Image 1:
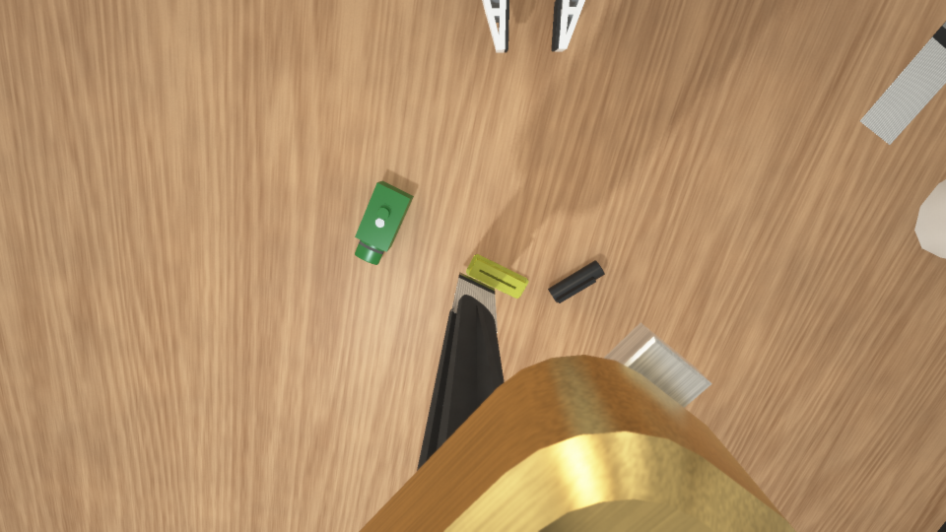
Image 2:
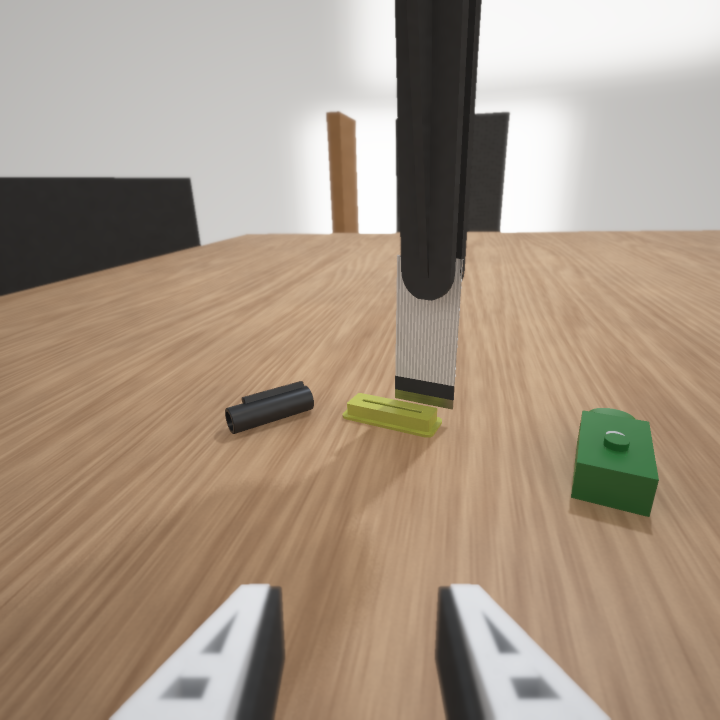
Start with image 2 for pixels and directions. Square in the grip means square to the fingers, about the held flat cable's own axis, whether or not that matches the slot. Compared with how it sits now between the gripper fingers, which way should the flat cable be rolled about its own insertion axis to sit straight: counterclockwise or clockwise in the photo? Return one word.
clockwise
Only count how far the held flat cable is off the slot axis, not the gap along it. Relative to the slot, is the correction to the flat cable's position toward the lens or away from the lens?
Toward the lens
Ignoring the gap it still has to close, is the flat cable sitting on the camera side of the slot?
No
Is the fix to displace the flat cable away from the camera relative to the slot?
No
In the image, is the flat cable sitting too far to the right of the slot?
Yes
